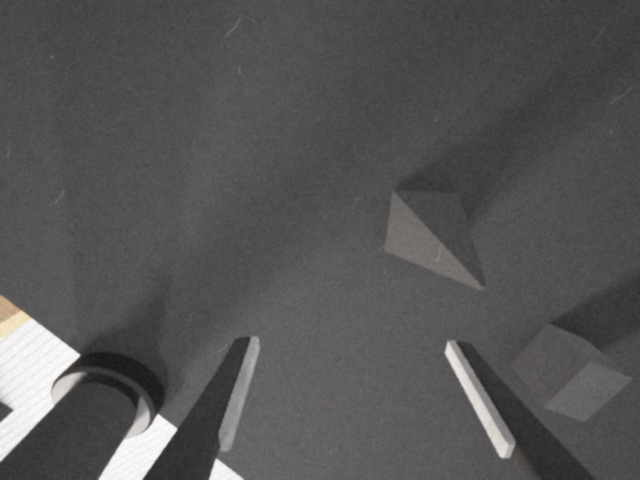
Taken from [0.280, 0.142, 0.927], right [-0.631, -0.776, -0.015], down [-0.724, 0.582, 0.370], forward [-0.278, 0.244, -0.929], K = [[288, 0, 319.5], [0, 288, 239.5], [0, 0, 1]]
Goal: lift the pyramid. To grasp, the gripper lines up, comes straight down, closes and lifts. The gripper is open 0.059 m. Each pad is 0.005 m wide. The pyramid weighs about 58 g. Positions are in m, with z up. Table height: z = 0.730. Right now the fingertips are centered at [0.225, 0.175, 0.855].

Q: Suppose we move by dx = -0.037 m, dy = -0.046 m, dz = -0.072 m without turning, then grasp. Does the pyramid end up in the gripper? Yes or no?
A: Yes

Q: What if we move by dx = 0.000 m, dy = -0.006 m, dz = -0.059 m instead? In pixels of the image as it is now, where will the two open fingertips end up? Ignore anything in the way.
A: [293, 253] and [410, 255]

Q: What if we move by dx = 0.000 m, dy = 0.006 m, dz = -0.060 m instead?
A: [275, 266] and [389, 268]

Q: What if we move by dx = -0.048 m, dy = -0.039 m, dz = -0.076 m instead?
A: [394, 268] and [497, 270]
